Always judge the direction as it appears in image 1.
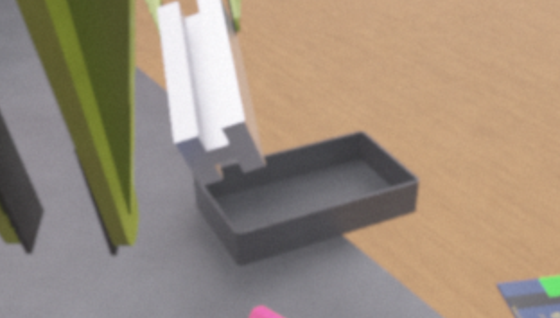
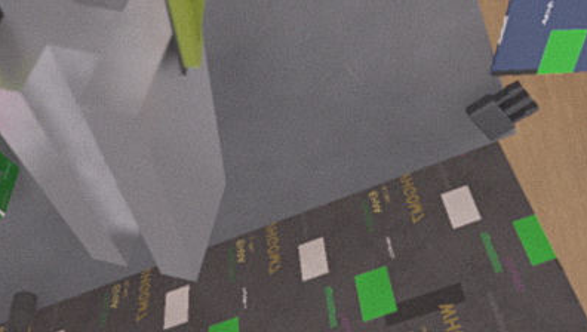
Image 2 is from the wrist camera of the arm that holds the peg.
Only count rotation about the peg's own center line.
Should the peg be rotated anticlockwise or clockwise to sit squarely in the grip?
clockwise
